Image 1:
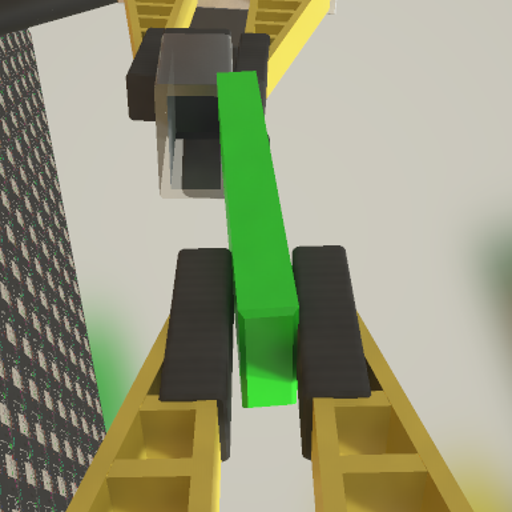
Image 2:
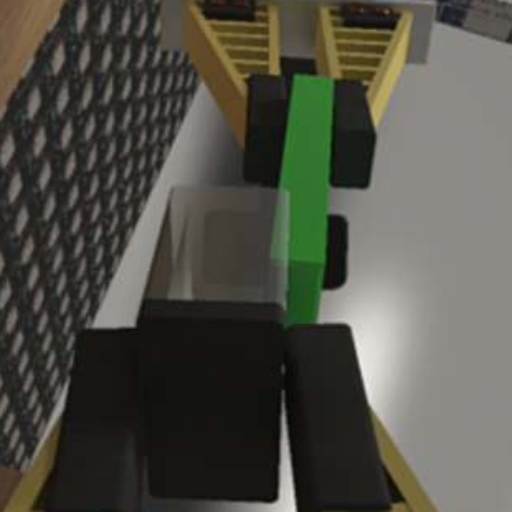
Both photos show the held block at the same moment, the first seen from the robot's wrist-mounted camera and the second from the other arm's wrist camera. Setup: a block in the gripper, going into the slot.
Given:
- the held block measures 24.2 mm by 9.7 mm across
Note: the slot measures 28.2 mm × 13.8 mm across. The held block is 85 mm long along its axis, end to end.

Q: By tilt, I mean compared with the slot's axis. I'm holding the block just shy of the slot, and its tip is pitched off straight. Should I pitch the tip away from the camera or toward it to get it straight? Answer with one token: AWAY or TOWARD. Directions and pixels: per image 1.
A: AWAY
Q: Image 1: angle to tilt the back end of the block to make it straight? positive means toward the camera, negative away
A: +2°
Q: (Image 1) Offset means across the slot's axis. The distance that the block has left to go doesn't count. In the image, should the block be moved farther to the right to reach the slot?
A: No
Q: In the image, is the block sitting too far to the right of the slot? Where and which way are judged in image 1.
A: Yes
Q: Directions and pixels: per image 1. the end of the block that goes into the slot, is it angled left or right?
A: left
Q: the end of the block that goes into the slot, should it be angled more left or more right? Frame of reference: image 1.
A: right
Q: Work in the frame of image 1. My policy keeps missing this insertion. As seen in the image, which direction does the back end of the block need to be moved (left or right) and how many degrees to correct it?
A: Left, 2 degrees
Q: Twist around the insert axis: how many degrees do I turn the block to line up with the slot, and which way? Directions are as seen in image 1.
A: 3°, clockwise
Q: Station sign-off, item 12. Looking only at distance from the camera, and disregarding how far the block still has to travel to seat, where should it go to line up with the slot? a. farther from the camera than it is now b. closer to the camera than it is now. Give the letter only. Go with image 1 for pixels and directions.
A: a
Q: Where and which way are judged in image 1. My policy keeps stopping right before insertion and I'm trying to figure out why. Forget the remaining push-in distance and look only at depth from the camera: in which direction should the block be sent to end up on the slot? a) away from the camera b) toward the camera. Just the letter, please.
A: a
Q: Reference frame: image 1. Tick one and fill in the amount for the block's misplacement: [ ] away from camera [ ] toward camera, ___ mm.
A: Toward camera, 9.7 mm
